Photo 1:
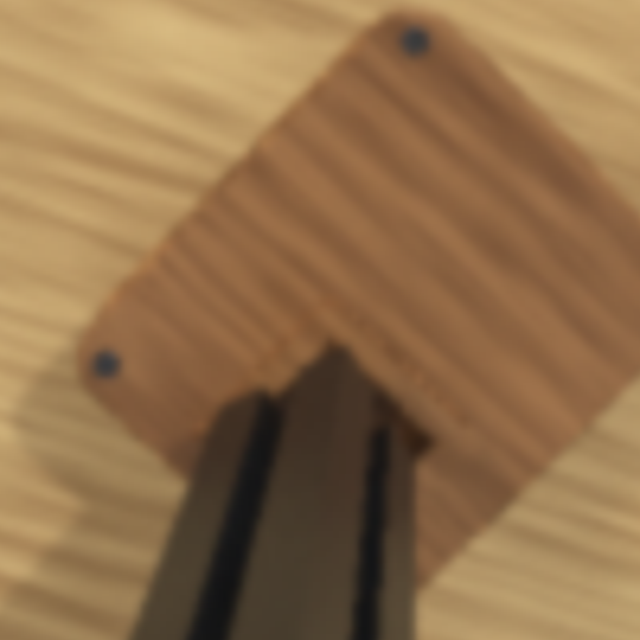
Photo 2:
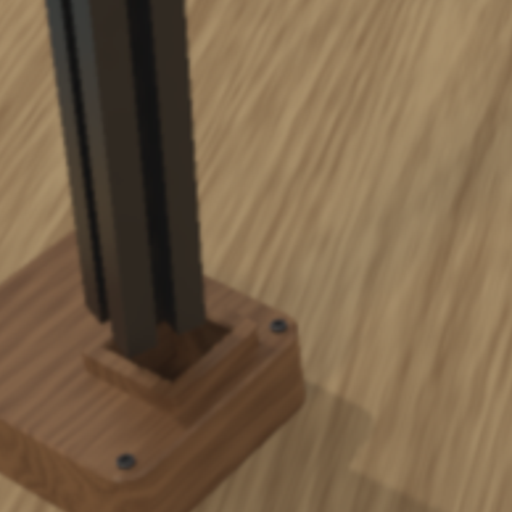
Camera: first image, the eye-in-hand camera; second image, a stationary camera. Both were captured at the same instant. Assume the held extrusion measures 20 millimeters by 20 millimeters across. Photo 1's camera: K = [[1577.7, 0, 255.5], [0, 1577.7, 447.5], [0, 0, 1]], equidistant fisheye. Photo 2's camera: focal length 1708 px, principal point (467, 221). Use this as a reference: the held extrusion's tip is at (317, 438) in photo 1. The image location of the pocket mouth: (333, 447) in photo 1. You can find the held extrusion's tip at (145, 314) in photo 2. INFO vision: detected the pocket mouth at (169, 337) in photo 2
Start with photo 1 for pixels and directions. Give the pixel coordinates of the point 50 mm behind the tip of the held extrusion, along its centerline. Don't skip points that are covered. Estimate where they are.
(288, 594)

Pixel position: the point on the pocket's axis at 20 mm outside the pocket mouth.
(337, 487)

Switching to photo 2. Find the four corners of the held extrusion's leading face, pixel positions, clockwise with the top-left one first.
(85, 305), (161, 271), (206, 322), (128, 359)

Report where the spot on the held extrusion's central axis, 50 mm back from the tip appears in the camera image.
(129, 148)

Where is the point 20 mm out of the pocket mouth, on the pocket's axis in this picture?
(157, 272)

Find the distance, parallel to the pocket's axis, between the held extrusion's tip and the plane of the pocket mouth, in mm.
10.2 mm

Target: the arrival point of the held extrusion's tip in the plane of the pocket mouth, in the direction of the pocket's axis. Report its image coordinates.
(152, 346)

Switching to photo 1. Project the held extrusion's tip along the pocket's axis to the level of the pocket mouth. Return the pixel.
(315, 419)

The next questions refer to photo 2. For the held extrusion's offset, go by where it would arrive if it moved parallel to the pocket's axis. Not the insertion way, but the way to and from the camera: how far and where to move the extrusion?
2.1 mm farther from the camera

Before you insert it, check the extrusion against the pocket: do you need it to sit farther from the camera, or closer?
Farther

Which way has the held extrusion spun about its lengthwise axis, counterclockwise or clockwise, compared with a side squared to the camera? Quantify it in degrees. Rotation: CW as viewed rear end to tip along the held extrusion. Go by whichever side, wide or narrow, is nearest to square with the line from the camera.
Counterclockwise, 26 degrees

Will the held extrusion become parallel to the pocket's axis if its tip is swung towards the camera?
Yes

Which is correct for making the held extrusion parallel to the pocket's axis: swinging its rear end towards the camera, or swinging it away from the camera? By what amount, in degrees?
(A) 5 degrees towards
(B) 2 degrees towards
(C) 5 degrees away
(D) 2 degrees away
C

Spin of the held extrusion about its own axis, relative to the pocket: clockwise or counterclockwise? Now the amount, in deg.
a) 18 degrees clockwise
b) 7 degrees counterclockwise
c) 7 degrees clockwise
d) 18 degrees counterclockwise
a

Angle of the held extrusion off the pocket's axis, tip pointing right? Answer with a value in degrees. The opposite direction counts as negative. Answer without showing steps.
-4

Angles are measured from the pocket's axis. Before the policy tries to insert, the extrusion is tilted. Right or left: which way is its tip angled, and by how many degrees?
Left, 4 degrees

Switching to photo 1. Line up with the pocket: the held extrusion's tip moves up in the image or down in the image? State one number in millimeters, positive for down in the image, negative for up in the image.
+4.0
